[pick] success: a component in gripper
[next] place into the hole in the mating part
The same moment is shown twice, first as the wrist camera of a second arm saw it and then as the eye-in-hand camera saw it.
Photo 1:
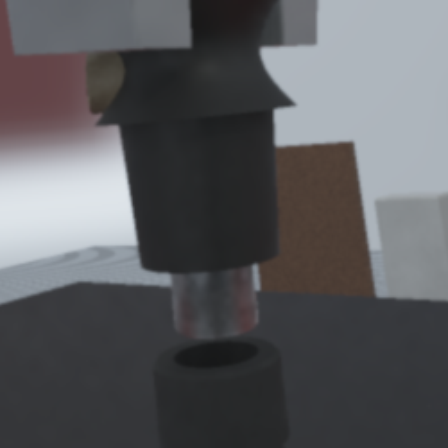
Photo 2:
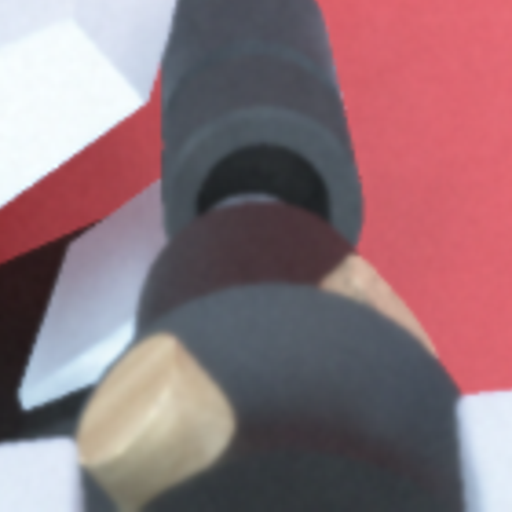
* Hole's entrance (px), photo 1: [216, 353]
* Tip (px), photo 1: [217, 326]
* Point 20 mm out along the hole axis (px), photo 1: [195, 140]
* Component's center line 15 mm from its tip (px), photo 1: [200, 164]
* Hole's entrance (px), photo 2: [263, 213]
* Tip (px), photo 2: [251, 260]
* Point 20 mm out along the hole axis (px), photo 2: [288, 441]
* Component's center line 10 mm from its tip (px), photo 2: [262, 370]
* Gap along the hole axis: 2.7 mm
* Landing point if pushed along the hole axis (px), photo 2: [249, 233]
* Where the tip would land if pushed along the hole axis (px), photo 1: [220, 358]
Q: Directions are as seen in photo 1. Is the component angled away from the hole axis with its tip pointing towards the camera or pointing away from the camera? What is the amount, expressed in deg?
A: 0 degrees
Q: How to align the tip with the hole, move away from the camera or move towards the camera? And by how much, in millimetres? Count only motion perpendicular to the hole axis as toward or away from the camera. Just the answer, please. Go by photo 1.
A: 1.5 mm away
